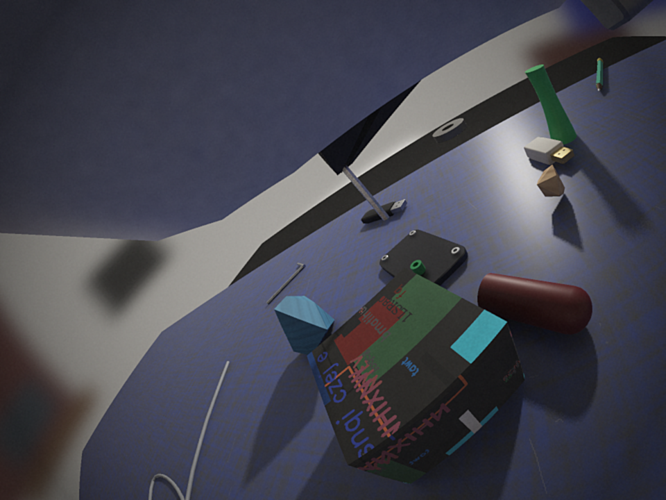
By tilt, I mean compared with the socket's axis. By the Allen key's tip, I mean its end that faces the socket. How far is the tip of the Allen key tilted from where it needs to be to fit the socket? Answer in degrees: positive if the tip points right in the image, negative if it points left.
+3°
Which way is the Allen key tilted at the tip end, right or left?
Right
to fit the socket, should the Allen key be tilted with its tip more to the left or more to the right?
left
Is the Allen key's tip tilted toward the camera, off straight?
Yes.
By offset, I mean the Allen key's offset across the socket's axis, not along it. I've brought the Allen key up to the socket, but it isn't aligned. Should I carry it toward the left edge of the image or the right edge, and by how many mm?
The left edge, 1 mm
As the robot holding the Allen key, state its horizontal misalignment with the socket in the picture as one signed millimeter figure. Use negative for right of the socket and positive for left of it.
-1 mm
